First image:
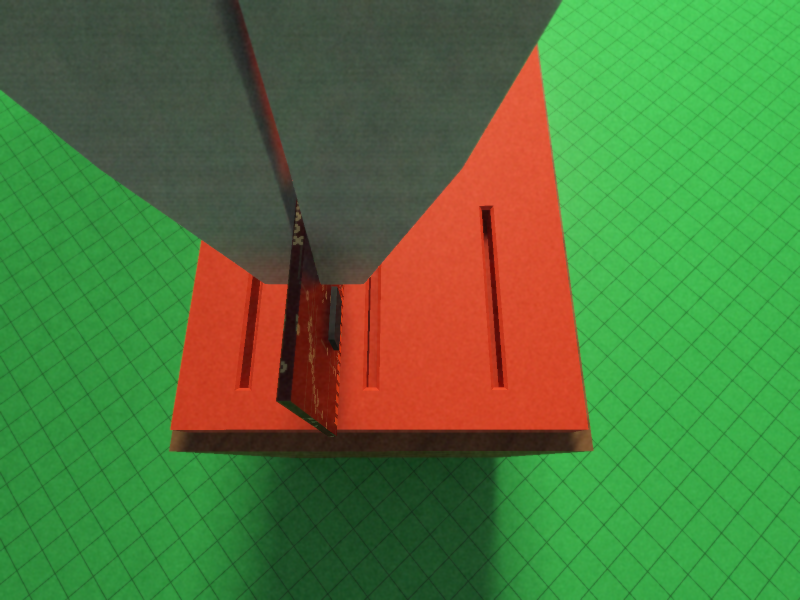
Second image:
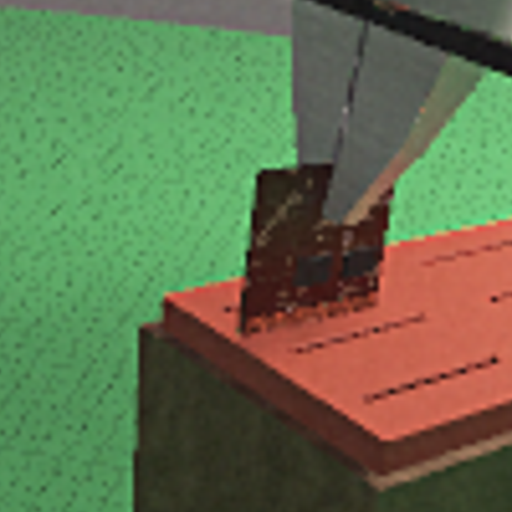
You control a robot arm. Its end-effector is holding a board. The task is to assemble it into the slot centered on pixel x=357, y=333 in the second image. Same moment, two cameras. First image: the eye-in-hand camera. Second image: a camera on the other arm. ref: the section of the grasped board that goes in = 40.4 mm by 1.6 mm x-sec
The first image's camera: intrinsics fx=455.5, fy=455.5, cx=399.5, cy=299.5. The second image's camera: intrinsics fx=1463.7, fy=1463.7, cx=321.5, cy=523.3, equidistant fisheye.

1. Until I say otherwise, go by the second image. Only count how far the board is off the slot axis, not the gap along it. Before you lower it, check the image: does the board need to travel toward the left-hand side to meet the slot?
No
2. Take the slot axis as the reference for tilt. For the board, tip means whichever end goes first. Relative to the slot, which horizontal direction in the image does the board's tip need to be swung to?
Right
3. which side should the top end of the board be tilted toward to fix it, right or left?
left
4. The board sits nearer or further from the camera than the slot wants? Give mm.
Nearer, 2 mm.
